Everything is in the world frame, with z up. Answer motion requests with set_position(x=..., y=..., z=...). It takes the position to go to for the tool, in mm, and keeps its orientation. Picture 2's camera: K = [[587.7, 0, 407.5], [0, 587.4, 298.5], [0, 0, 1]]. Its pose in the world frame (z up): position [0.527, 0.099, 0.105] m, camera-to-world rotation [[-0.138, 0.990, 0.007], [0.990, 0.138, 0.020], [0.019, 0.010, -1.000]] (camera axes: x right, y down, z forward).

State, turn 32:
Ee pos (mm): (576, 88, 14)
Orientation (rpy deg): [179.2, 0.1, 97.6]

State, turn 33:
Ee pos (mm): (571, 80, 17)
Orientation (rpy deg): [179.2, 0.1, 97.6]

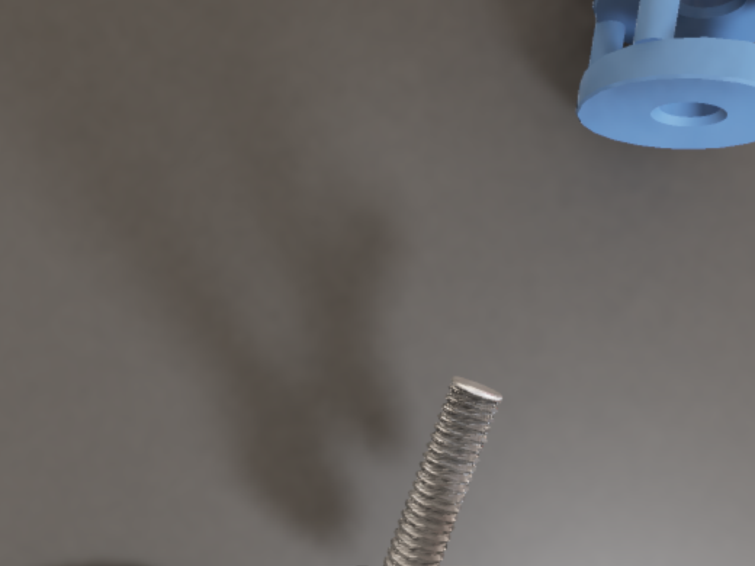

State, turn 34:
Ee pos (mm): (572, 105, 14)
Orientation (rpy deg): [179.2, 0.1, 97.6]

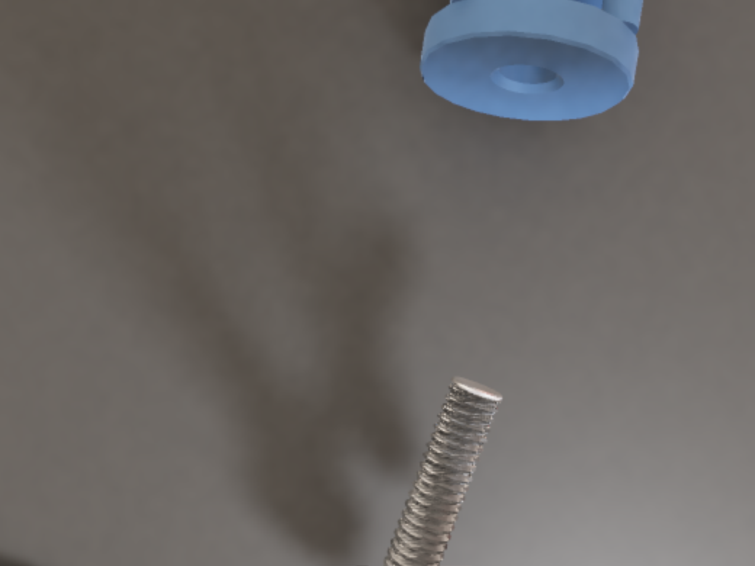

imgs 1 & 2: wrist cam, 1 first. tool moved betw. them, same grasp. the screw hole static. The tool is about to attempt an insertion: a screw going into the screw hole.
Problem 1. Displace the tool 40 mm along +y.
set_position(x=572, y=145, z=14)
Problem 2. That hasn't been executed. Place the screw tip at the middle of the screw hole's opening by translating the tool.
set_position(x=528, y=106, z=13)
